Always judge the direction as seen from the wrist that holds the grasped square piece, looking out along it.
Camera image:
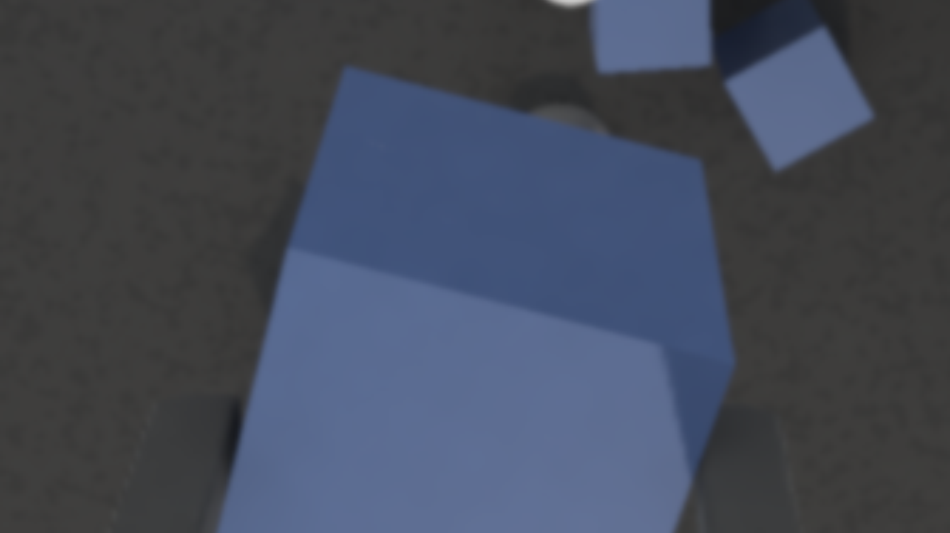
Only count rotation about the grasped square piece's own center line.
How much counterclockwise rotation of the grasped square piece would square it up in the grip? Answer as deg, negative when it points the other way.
15
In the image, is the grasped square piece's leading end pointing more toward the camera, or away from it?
away
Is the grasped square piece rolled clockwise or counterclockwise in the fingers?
clockwise
